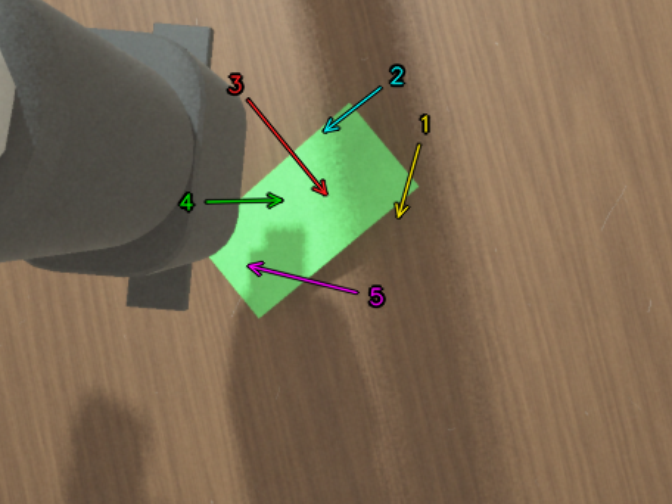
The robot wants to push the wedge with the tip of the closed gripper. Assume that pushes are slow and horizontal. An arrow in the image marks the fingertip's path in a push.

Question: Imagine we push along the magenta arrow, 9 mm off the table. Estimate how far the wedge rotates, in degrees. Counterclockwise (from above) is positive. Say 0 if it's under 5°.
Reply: -24
